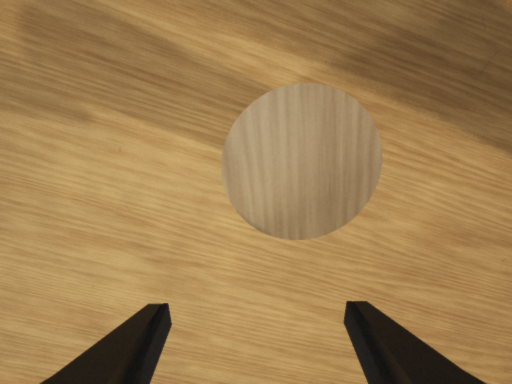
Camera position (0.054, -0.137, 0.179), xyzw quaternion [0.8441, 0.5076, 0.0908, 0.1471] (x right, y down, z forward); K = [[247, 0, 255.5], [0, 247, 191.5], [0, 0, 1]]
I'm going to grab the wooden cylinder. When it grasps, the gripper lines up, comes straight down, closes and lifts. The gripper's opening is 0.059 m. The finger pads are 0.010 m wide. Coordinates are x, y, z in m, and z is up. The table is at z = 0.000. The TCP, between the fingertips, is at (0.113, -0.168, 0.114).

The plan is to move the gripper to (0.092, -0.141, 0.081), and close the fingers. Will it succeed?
Yes

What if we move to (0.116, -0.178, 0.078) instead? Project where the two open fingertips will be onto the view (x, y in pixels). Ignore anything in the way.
(180, 264) and (302, 262)

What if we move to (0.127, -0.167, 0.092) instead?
(206, 294) and (341, 293)

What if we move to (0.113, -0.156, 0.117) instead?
(199, 306) and (383, 304)

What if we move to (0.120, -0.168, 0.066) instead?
(207, 250) and (318, 249)

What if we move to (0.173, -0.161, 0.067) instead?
(265, 314) and (365, 313)

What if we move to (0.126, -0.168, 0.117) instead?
(189, 347) and (361, 345)

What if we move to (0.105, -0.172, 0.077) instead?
(179, 241) and (303, 240)

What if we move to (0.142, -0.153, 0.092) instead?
(250, 304) and (381, 303)
